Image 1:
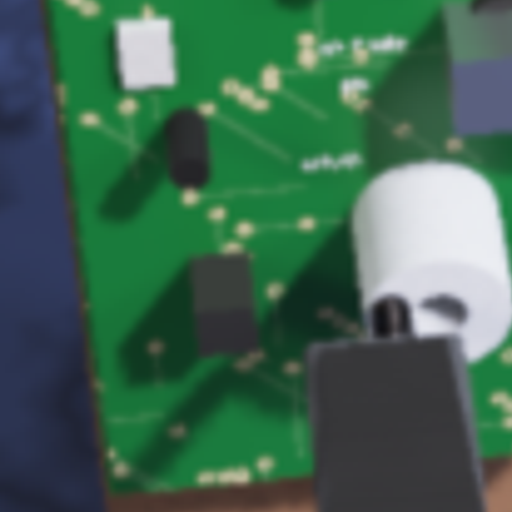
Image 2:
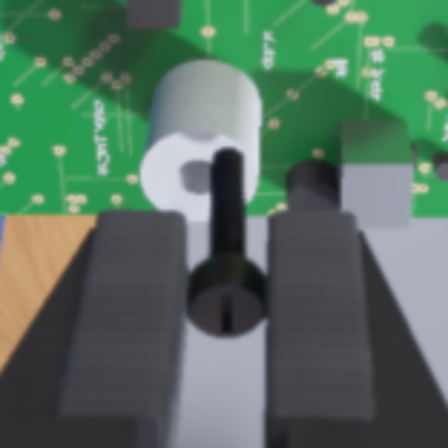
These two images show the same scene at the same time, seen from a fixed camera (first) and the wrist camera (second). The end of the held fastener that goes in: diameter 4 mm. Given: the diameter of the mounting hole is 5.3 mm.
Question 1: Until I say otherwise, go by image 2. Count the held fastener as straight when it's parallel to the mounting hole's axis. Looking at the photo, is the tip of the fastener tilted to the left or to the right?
To the left.

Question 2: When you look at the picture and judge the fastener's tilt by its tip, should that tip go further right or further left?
The tip should go further right.

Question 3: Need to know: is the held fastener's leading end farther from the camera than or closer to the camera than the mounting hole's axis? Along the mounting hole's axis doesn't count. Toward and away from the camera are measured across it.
closer

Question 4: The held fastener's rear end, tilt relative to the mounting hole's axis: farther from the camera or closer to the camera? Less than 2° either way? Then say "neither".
neither

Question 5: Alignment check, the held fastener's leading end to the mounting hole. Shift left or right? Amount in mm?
left, 3.1 mm

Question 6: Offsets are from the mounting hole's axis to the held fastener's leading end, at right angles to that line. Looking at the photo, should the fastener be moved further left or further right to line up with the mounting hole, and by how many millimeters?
Further left, 3.1 mm
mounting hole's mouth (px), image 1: (440, 315)
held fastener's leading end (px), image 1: (390, 308)
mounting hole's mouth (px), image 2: (199, 177)
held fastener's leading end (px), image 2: (228, 159)
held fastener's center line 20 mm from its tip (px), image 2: (226, 301)
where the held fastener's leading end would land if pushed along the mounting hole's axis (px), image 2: (228, 146)
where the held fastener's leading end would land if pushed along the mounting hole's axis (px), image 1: (388, 292)

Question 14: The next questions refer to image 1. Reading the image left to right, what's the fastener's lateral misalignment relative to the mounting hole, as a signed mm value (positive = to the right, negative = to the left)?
-4.3 mm

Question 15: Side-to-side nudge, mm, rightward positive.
4.3 mm
